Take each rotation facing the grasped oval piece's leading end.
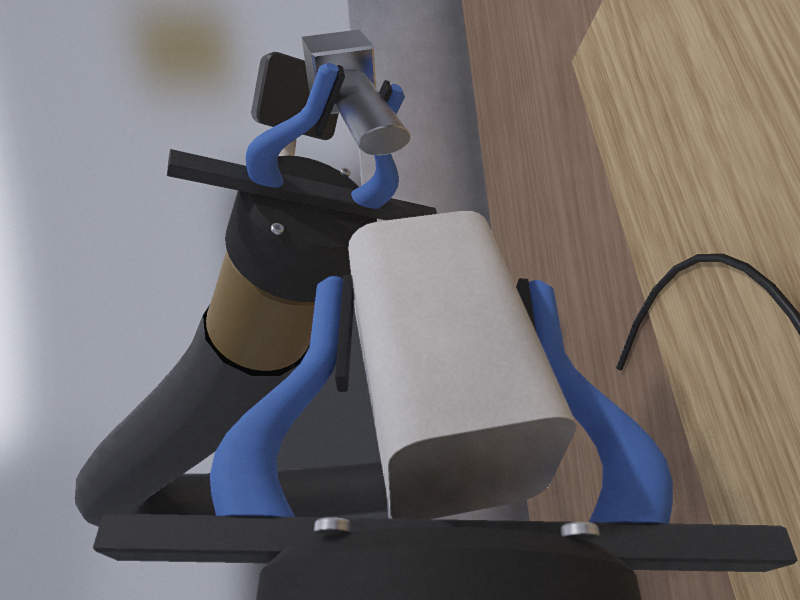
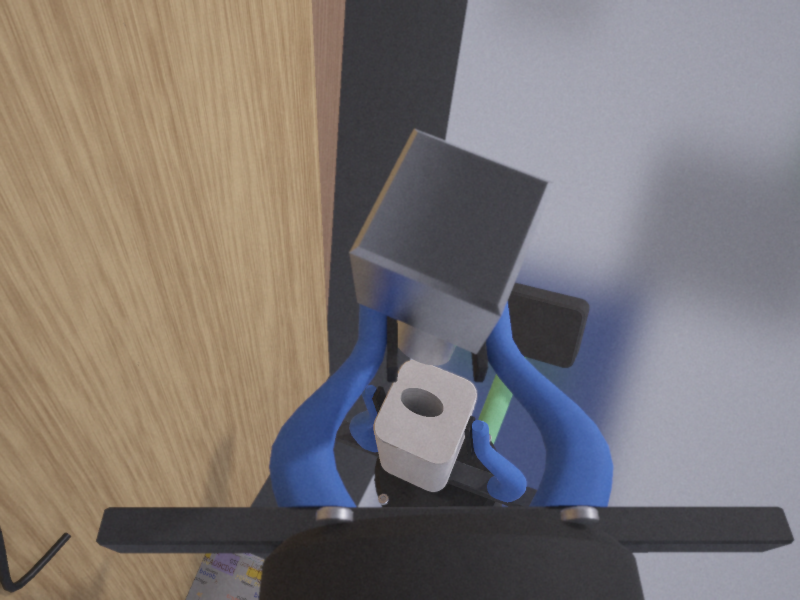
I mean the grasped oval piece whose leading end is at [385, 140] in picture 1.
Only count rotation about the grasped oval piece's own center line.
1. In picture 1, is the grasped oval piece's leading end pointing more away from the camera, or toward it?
Toward
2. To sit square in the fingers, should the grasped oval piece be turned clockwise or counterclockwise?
Clockwise
